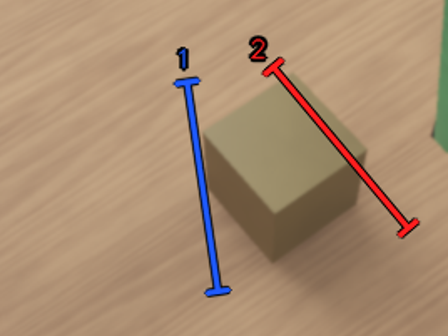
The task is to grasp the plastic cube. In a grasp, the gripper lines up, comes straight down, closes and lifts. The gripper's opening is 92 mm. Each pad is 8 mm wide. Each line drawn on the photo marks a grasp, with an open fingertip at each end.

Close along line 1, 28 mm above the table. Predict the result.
It slips out as the fingers close.
